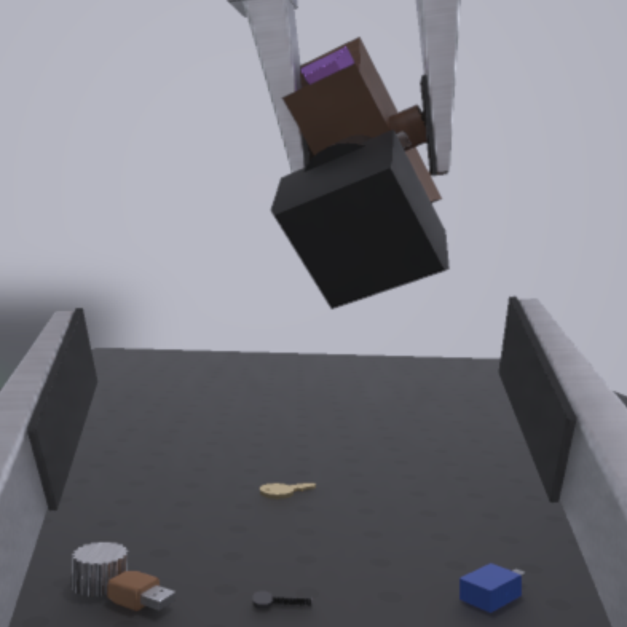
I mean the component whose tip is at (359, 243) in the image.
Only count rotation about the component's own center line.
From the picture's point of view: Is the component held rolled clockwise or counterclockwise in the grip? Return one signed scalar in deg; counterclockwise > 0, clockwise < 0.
19.2
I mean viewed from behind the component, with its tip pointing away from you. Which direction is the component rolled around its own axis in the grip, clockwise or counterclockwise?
Clockwise
